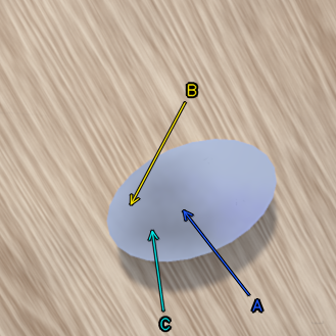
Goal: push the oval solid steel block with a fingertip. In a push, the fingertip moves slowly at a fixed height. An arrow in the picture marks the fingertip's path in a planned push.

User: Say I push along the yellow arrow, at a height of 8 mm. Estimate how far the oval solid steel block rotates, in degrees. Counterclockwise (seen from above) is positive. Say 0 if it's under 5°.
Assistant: 26
